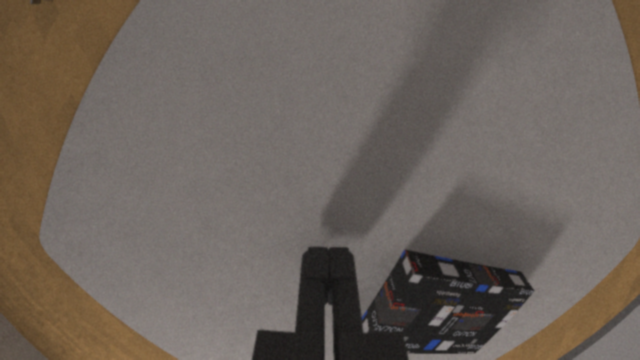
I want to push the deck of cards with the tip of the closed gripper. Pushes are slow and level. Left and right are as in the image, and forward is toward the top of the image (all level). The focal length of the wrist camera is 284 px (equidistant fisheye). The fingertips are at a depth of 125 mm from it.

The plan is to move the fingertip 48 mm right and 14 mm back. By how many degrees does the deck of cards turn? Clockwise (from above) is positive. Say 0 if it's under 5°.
13

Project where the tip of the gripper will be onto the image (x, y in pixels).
(423, 278)

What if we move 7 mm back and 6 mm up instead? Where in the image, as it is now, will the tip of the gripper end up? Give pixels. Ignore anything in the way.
(327, 281)

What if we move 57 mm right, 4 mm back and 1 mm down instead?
(442, 261)

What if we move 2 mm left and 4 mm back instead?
(322, 268)

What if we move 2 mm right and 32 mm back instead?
(331, 305)
